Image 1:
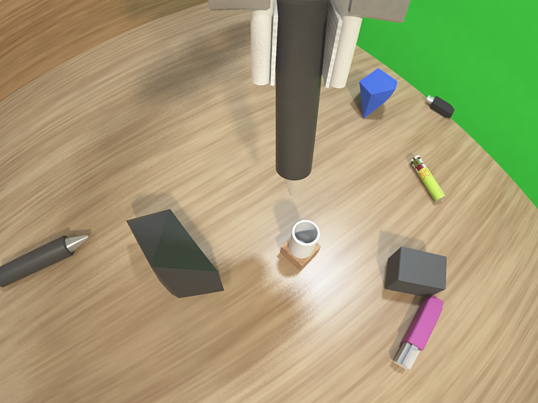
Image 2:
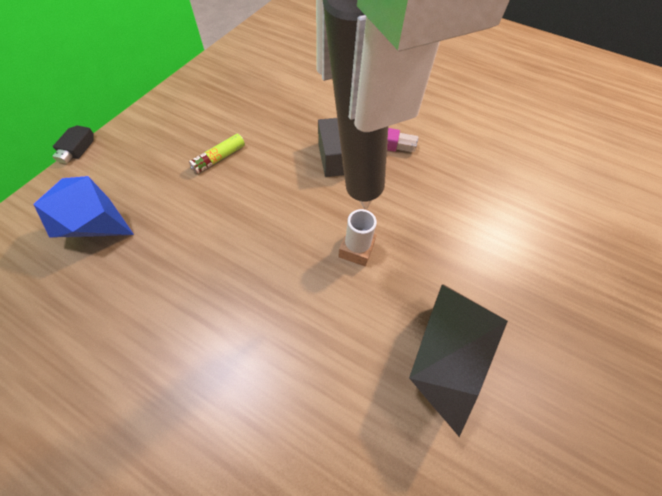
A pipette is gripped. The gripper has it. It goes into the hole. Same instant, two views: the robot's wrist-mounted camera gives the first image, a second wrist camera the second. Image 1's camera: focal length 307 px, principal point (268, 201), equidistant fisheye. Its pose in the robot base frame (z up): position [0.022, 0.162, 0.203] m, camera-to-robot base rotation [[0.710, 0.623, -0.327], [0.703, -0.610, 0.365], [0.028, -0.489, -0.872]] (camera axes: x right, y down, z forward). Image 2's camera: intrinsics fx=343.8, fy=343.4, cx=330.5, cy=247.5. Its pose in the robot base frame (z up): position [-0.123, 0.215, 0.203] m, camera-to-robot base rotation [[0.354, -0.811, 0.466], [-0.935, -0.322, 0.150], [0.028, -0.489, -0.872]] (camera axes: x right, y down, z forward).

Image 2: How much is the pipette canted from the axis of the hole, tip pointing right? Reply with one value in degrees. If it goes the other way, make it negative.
6
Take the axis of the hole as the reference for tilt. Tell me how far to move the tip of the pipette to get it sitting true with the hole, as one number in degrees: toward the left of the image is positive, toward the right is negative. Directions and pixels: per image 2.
6°
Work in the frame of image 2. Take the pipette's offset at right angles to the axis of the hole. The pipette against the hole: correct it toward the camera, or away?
away
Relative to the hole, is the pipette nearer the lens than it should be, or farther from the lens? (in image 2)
Nearer
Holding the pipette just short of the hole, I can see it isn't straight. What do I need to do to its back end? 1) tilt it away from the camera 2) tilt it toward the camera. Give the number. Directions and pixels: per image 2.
1
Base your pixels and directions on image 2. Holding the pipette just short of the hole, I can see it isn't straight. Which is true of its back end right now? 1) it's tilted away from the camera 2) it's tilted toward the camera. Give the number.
2
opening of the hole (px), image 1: (306, 232)
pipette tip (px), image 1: (291, 194)
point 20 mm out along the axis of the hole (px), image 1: (311, 217)
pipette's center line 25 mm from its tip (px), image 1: (294, 158)
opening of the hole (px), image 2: (362, 220)
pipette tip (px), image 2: (365, 207)
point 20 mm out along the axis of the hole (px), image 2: (366, 200)
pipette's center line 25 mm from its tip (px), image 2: (364, 177)
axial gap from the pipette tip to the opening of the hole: 31.8 mm
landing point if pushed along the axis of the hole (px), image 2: (359, 240)
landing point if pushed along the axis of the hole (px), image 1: (286, 220)
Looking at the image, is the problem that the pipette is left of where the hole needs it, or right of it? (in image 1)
It's left of it.
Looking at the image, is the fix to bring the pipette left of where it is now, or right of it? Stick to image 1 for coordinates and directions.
The fix is to bring it right.
